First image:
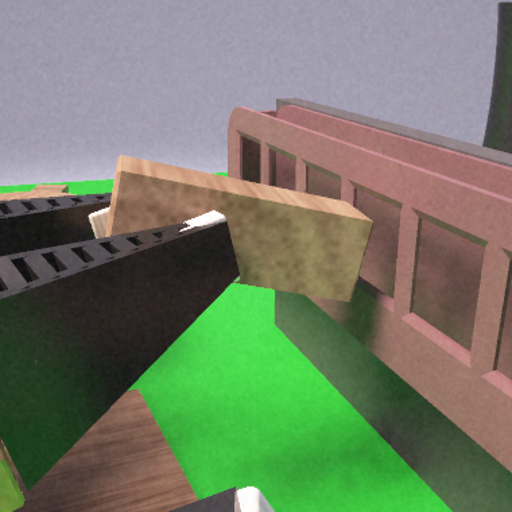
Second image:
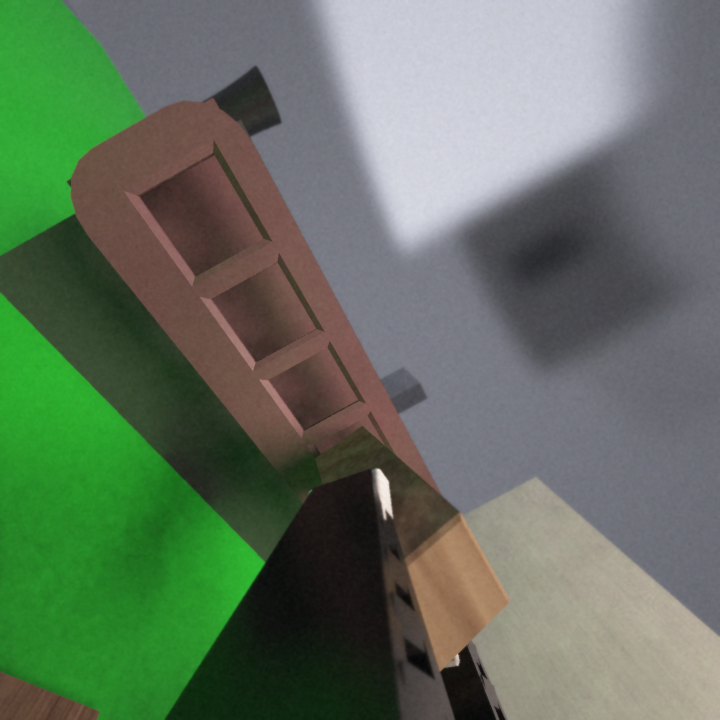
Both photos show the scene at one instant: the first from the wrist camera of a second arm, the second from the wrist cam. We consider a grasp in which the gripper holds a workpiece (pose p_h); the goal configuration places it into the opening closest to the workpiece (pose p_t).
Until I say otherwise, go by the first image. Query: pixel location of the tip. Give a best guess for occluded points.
[350, 250]

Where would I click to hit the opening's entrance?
[369, 243]

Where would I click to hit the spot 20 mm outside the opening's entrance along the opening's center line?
[298, 252]

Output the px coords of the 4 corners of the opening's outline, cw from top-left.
[350, 187], [397, 209], [389, 302], [346, 272]

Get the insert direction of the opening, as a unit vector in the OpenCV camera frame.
[0.93, -0.14, 0.34]

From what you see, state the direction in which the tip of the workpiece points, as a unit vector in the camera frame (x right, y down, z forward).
[0.95, 0.15, 0.27]

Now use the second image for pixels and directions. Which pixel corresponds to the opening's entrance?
[355, 454]

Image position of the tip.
[352, 463]

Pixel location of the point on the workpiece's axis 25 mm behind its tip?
[373, 495]

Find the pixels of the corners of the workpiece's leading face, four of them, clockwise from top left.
[317, 458], [361, 428], [385, 468], [344, 498]

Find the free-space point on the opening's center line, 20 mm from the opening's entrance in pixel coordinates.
[363, 491]

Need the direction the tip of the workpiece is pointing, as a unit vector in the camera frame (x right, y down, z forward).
[-0.27, -0.03, 0.96]

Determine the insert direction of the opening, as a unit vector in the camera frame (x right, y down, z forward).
[-0.15, -0.30, 0.94]

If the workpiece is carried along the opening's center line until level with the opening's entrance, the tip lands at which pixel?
[351, 455]

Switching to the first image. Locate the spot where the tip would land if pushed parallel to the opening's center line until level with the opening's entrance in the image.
[368, 248]

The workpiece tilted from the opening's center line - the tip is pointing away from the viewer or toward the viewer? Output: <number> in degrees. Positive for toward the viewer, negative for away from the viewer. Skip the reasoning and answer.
+5

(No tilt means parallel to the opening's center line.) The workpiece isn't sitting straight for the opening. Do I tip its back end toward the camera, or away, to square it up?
Toward

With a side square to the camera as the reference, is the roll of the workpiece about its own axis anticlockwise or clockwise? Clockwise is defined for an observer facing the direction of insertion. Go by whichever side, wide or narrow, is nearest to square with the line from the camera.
clockwise

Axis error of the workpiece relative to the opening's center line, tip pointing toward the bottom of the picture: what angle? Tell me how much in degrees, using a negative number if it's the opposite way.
+16

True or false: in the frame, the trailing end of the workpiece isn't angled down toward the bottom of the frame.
True

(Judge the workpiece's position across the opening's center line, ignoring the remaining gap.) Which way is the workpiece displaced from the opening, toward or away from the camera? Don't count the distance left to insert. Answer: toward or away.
away

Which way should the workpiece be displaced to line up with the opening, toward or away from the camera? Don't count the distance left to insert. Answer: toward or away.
toward
